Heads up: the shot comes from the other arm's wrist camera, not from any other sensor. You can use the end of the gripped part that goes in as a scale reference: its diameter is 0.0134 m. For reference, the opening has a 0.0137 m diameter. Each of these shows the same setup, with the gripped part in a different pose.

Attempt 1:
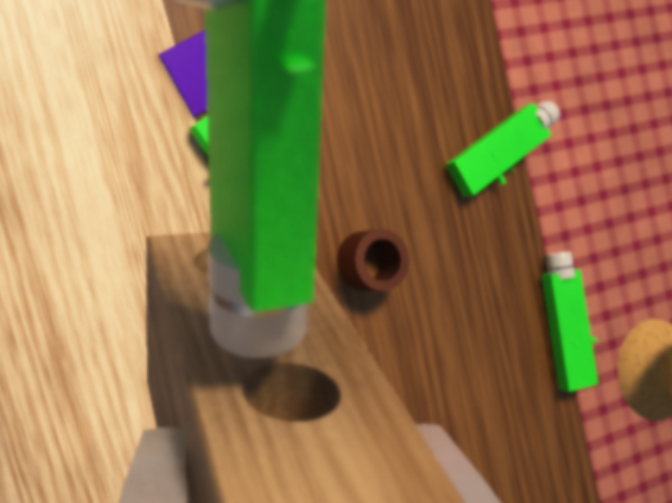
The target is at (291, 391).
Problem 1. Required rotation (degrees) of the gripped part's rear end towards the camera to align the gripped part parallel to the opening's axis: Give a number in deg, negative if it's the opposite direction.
-4
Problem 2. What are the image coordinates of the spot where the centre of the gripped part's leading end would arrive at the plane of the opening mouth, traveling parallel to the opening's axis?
(255, 371)
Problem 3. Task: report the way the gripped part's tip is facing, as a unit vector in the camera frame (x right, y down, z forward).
[0.01, 0.88, 0.48]

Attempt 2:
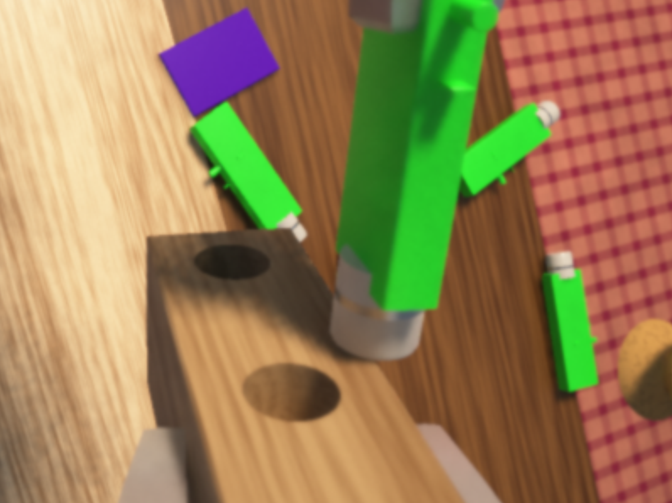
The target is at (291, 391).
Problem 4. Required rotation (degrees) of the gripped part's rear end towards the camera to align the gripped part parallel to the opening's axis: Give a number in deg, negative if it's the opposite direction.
2
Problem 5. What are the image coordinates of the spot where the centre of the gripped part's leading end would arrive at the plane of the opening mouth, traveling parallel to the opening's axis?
(373, 340)
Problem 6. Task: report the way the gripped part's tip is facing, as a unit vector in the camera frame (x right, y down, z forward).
[-0.07, 0.92, 0.39]

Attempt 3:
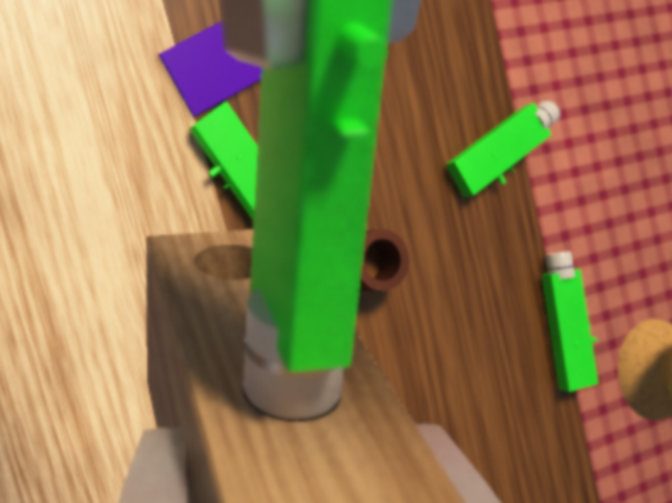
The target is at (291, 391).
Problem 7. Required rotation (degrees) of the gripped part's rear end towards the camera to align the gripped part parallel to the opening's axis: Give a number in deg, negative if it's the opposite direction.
0
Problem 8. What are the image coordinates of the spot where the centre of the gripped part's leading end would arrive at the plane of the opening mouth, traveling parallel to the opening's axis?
(291, 391)
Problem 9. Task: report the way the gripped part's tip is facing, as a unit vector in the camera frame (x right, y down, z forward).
[-0.03, 0.91, 0.42]

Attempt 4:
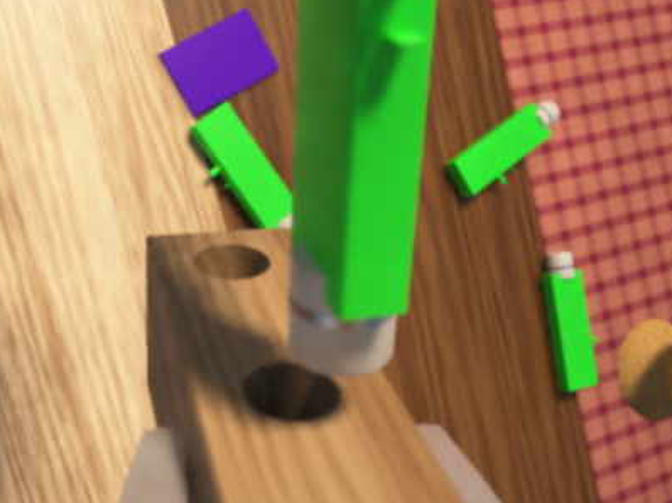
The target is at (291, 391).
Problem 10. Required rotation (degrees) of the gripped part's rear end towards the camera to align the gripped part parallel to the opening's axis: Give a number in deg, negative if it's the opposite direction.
1
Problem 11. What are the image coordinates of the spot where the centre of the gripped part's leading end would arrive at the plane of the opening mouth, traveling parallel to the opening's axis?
(332, 413)
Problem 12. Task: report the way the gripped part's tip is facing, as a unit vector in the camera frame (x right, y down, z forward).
[0.00, 0.92, 0.40]

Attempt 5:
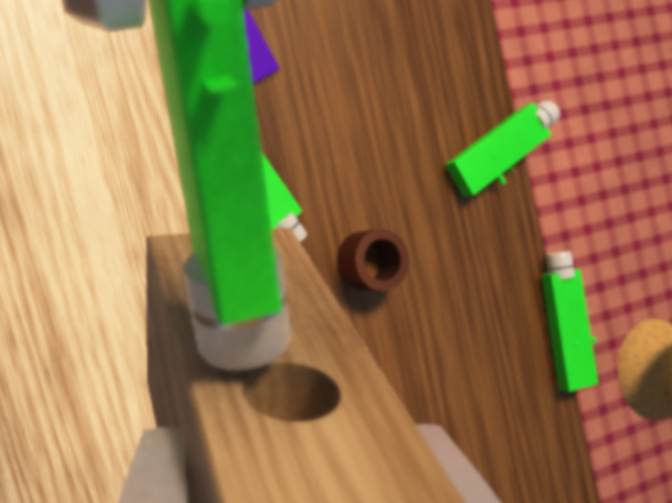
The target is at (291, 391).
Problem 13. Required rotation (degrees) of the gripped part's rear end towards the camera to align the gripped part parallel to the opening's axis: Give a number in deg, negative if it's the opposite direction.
-2
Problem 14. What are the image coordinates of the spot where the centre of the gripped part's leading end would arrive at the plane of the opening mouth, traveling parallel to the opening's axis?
(243, 363)
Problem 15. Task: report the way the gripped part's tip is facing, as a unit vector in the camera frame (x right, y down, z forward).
[0.14, 0.88, 0.45]
